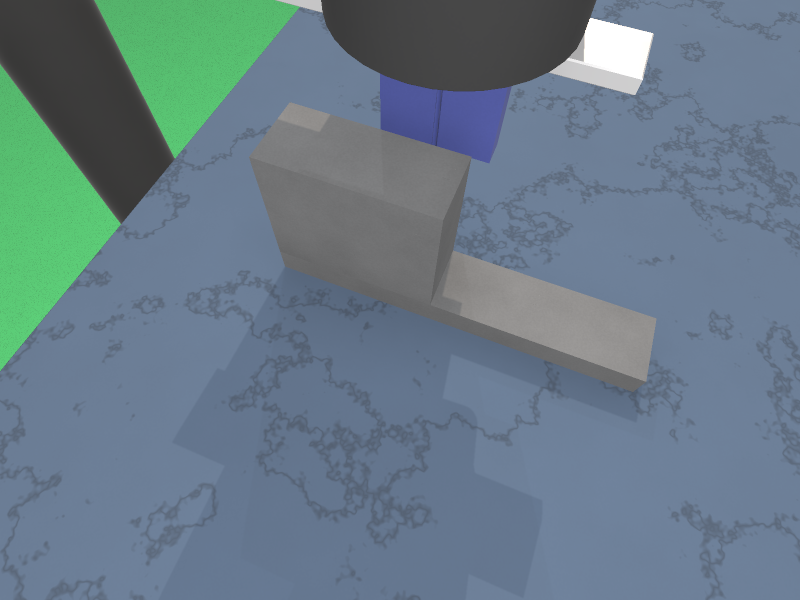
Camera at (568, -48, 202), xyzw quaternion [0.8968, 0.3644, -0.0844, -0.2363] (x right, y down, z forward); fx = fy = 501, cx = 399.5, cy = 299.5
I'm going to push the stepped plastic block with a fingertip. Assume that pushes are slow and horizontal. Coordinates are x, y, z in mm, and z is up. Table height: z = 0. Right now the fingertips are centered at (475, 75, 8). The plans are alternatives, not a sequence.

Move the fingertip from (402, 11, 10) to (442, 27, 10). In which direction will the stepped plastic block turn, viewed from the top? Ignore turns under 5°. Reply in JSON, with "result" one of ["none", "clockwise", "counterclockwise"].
{"result": "none"}

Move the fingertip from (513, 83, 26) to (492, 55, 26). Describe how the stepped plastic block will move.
It slides along with almost no turn.
